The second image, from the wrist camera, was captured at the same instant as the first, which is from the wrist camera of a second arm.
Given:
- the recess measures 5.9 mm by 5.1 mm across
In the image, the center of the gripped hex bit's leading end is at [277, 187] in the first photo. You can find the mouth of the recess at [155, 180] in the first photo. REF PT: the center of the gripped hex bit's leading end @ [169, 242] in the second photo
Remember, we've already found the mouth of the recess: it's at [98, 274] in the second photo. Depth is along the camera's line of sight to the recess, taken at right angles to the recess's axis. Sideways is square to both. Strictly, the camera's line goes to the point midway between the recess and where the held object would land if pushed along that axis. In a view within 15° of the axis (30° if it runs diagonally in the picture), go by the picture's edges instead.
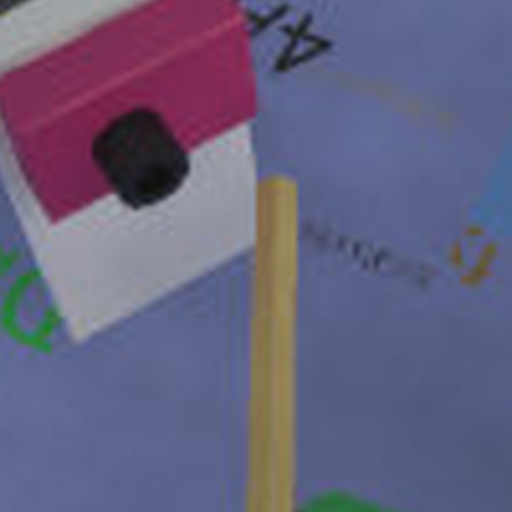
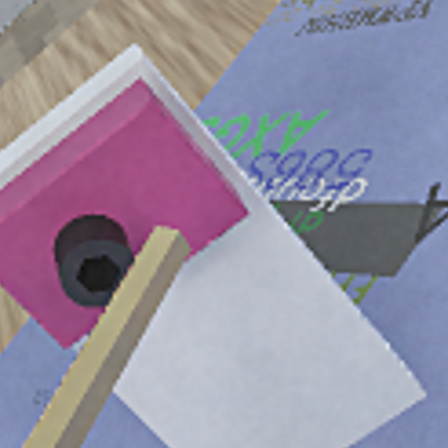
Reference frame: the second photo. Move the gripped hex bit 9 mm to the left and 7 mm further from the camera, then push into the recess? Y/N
No. Swing the gripped hex bit's back end 32° to the right and 4° nearer to the camera, pivoting on its leading end. Twist it 5° anticlockwise, as seen from its back end. Then make that move, and push it straight in.
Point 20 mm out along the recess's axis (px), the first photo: [236, 302]
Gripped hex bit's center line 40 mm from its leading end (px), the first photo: [270, 482]
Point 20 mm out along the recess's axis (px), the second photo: [120, 356]
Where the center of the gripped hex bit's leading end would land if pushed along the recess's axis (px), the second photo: [153, 203]
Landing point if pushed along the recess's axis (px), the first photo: [232, 123]
